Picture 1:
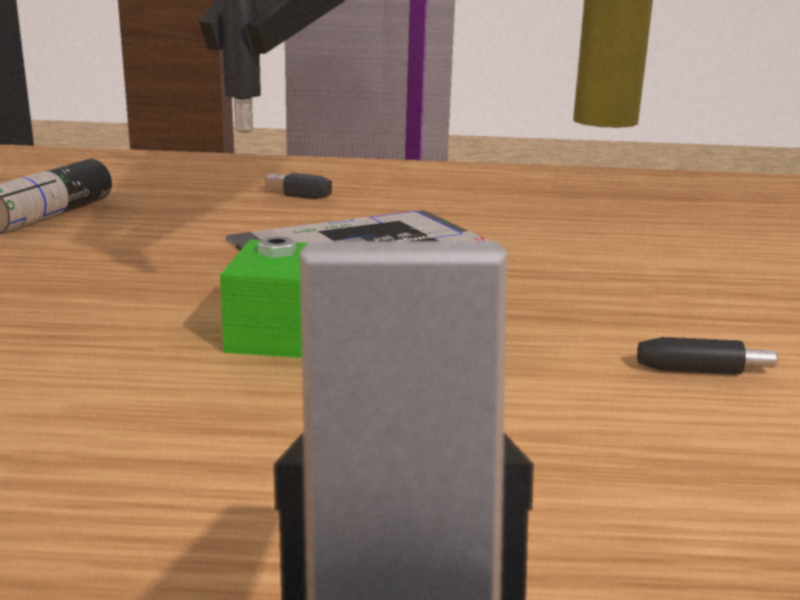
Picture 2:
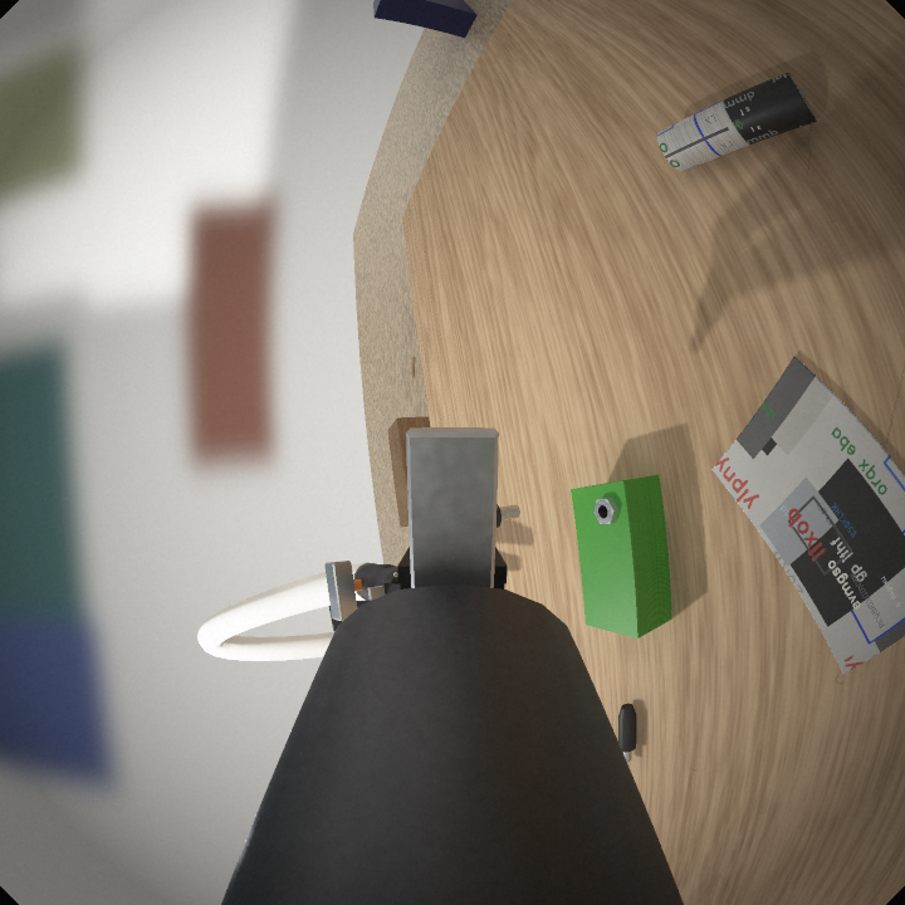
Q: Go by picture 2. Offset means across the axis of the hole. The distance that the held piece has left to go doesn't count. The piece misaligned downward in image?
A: No

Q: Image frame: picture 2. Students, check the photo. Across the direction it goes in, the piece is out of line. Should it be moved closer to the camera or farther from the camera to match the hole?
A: Closer
